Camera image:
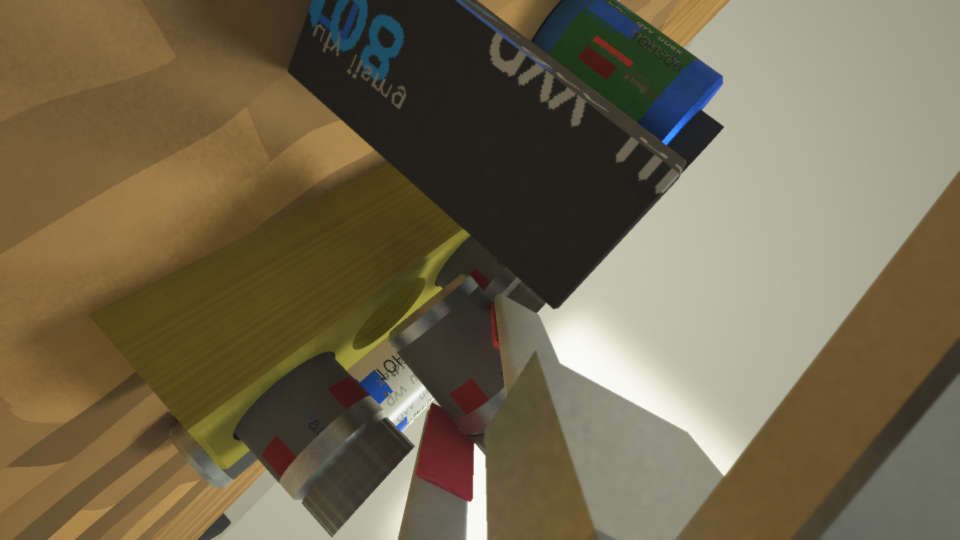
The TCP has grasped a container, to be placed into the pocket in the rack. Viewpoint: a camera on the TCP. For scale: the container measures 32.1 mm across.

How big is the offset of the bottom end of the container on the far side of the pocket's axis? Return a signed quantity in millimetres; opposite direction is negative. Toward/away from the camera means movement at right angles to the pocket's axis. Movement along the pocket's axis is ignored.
-19.7
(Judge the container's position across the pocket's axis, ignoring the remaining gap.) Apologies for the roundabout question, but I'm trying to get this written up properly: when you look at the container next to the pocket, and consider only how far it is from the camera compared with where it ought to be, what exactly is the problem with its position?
It's too close to the camera
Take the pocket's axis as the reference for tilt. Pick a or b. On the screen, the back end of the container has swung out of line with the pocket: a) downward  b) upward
a
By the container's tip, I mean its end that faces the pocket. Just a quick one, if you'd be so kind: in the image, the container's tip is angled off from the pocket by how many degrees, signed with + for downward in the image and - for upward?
-7°
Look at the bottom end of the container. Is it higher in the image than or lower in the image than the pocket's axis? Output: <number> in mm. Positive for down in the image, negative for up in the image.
-10.4
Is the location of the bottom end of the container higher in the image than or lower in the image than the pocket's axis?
higher
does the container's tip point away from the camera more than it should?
no
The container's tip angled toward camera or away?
toward
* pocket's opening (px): (390, 313)
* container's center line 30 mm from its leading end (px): (486, 377)
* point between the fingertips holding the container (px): (482, 366)
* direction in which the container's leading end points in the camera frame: [-0.63, -0.78, -0.03]
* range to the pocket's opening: 15.7 cm
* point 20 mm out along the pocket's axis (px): (431, 353)
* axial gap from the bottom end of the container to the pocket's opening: 10.4 mm
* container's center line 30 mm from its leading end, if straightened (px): (497, 371)
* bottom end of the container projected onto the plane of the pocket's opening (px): (402, 280)
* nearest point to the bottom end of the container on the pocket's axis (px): (411, 334)
